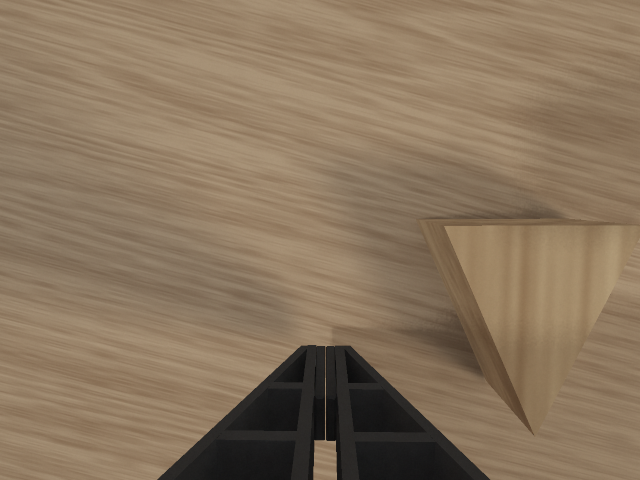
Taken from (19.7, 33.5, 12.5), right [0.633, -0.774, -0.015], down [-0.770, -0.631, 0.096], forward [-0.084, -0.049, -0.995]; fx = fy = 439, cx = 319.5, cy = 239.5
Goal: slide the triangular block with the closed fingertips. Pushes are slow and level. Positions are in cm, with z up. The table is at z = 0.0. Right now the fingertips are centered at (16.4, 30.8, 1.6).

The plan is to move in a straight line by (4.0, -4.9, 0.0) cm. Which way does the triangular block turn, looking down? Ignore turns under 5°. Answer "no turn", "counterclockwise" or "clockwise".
counterclockwise
